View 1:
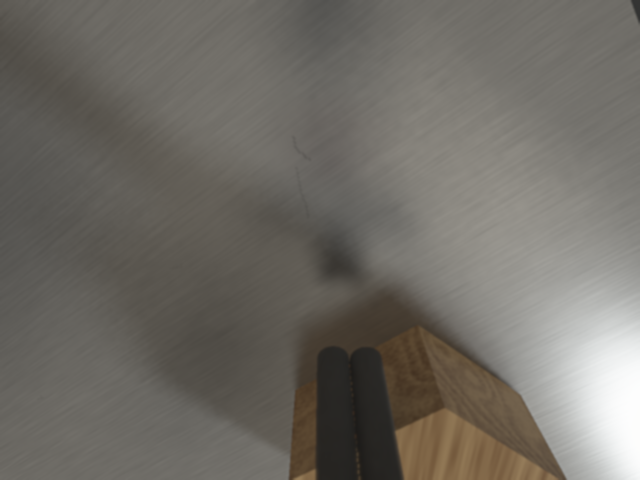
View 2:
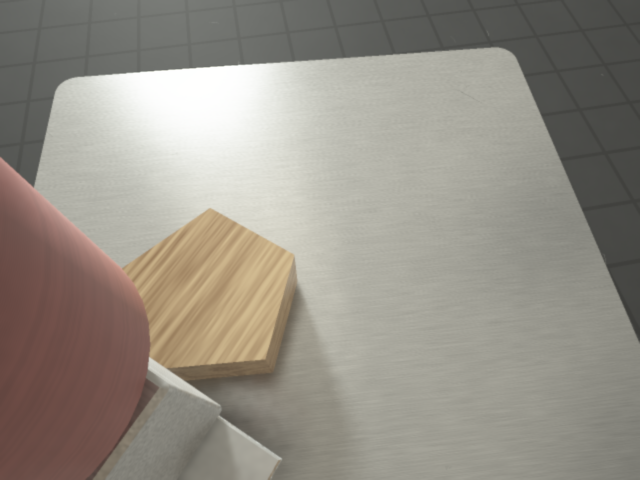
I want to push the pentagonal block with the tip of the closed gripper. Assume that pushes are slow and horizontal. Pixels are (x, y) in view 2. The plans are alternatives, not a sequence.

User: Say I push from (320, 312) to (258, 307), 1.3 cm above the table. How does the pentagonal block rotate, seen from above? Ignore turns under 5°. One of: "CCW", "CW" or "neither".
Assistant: neither

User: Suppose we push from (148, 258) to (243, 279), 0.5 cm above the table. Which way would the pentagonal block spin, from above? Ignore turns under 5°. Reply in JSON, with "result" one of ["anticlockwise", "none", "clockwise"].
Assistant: {"result": "clockwise"}

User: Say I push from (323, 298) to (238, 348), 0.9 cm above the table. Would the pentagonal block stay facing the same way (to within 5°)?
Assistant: No
